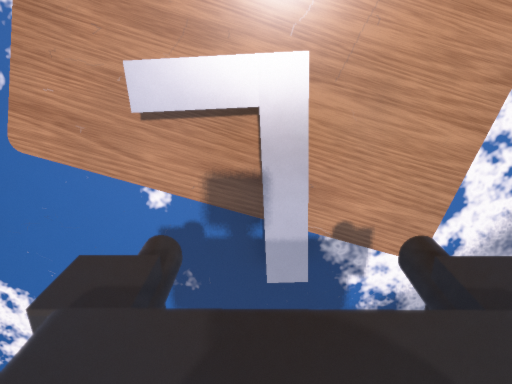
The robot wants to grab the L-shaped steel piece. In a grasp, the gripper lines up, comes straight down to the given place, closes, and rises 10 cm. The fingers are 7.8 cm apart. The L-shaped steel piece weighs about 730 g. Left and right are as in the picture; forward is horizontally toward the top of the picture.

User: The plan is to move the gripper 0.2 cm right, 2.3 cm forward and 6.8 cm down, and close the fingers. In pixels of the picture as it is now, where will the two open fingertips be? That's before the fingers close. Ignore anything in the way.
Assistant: (211, 149) and (358, 149)

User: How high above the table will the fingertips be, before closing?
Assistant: 2.1 cm

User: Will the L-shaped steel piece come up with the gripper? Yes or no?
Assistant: No
